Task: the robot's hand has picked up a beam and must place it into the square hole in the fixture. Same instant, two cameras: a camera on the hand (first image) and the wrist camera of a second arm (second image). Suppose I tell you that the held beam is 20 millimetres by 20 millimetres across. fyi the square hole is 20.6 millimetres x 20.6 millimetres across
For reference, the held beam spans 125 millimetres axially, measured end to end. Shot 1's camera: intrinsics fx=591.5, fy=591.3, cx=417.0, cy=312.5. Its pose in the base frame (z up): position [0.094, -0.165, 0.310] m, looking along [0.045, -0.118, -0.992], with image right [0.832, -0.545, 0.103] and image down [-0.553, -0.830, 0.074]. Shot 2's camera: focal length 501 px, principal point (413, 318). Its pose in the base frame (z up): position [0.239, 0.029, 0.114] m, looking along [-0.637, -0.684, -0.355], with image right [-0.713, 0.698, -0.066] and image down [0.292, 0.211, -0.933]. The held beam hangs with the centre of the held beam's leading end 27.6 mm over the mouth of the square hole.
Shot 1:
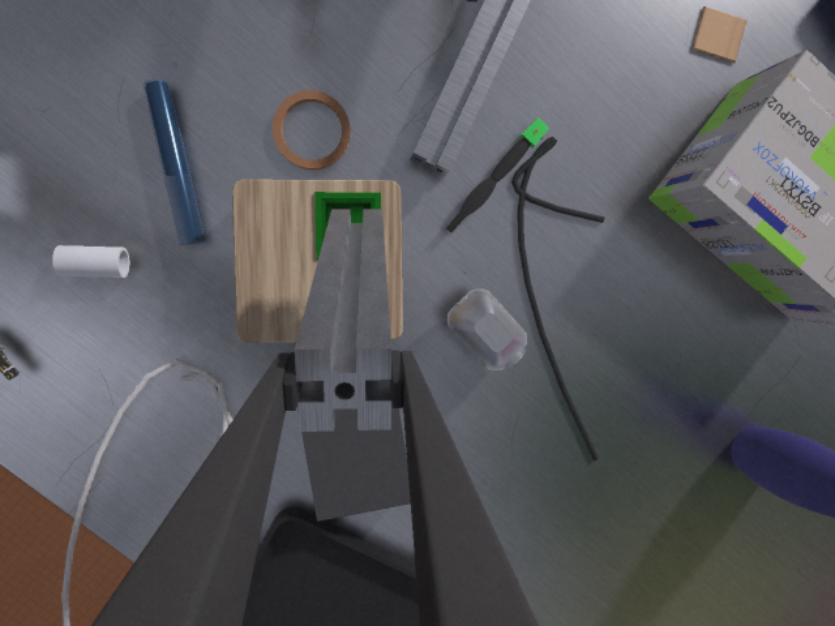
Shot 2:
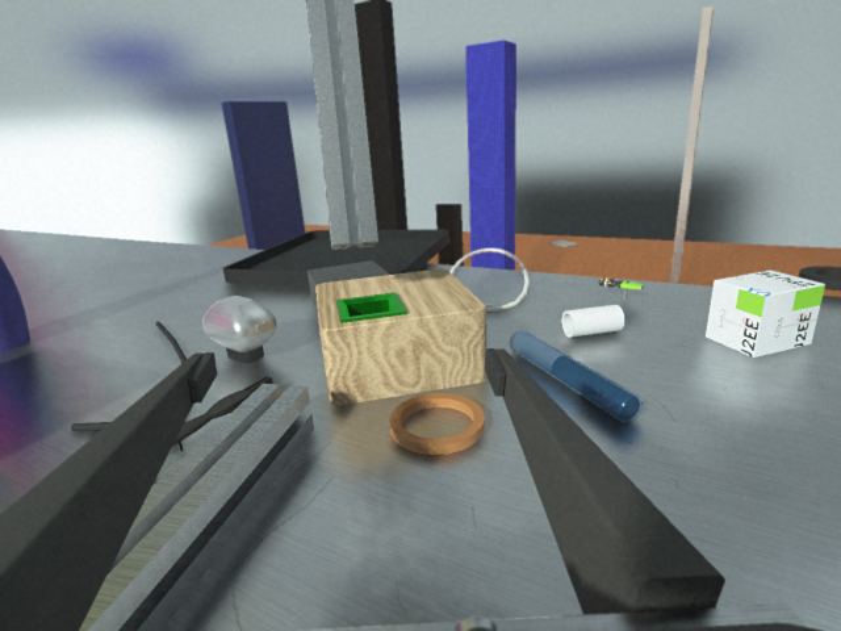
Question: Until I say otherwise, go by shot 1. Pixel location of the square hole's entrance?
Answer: (348, 225)
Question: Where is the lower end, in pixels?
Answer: (357, 233)
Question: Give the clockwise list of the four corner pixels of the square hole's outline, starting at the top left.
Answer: (325, 202), (371, 202), (371, 248), (326, 248)
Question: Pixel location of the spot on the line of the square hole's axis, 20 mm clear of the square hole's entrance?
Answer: (348, 221)
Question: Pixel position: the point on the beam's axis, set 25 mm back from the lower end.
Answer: (356, 251)
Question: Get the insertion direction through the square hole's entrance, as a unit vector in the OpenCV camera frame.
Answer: [-0.10, -0.07, 0.99]
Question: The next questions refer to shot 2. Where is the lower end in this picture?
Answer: (354, 245)
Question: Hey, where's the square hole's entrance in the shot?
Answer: (369, 305)
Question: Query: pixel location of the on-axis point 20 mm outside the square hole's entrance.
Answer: (365, 263)
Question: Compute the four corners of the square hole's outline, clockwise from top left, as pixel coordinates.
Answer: (346, 301), (388, 295), (395, 309), (349, 315)
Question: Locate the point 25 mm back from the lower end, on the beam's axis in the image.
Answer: (348, 190)
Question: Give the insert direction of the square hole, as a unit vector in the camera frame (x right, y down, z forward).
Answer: [0.07, 0.93, 0.35]
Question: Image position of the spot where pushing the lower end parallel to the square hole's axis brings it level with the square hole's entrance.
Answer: (360, 302)
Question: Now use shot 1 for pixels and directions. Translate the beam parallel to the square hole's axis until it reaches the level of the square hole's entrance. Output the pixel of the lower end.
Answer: (357, 237)
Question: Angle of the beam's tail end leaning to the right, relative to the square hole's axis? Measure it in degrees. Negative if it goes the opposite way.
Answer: -1
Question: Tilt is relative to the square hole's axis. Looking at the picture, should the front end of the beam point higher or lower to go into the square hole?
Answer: lower
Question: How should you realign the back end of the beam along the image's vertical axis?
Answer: Tilt it up
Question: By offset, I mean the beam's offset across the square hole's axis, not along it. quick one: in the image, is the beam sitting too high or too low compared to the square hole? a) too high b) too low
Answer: b
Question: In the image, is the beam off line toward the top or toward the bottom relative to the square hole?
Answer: Toward the bottom
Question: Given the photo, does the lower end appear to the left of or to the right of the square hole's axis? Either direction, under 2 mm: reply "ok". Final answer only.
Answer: right
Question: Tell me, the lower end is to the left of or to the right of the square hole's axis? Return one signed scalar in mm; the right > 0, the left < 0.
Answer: 3.9
